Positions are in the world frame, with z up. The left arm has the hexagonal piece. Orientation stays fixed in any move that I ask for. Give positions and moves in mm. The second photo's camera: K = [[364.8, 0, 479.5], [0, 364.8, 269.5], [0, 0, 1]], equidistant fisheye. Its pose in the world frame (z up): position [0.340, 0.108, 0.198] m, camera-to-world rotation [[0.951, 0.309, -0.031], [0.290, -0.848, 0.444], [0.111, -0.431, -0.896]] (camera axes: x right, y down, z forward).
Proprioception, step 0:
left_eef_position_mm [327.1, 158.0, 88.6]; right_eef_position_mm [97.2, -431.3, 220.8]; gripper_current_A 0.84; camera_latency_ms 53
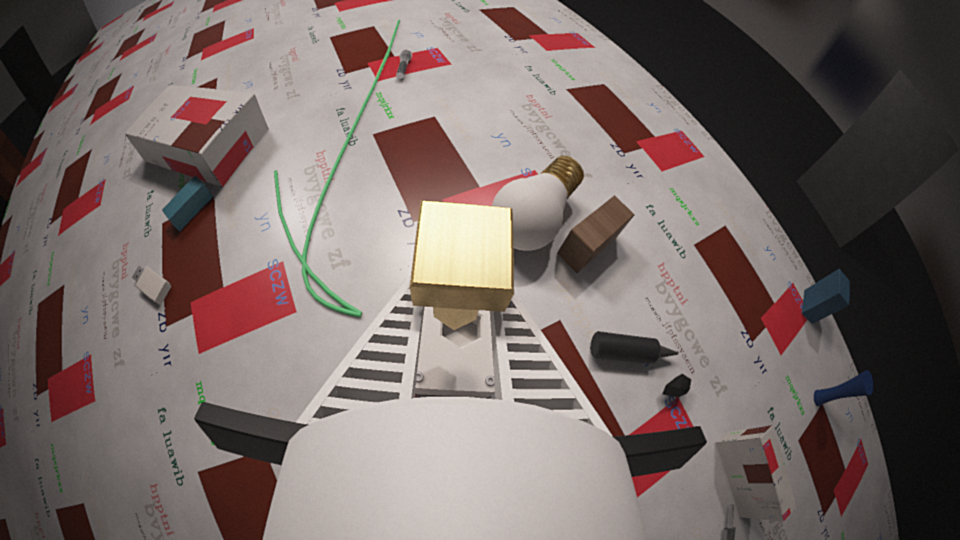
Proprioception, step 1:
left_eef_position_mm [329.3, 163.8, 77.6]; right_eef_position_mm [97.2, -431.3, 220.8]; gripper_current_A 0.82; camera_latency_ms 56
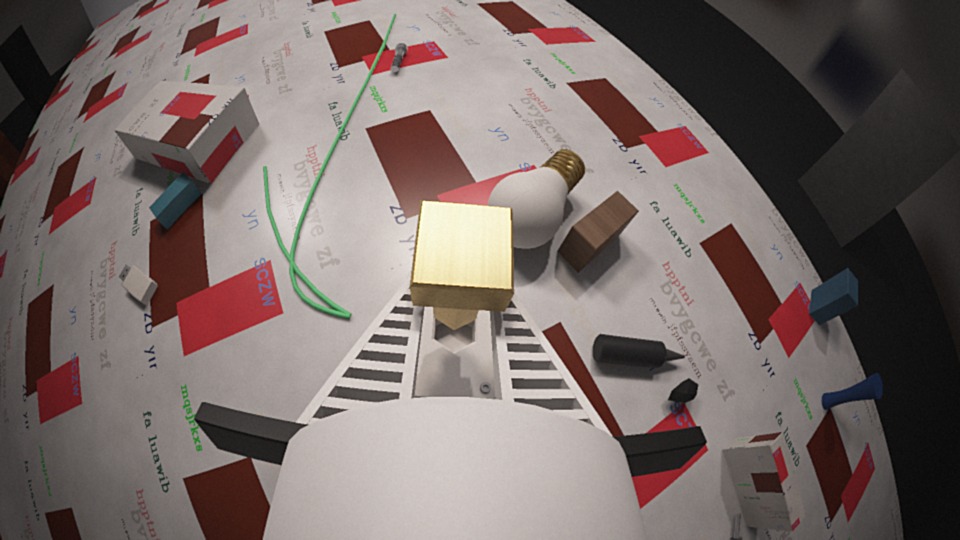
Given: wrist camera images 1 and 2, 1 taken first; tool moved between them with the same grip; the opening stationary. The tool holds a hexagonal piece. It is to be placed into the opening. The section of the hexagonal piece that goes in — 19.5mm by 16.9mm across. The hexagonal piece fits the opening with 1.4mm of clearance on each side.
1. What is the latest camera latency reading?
56 ms
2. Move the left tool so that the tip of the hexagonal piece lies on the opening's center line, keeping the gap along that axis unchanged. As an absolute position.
[330.6, 164.1, 77.6]
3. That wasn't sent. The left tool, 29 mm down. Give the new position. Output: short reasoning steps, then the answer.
Now at [329.3, 163.8, 77.6]
Move by [0.0, 0.0, -29.0]
x: 329.3 + 0.0 = 329.3
y: 163.8 + 0.0 = 163.8
z: 77.6 - 29.0 = 48.6
So: [329.3, 163.8, 48.6]
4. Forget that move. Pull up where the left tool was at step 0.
[327.1, 158.0, 88.6]
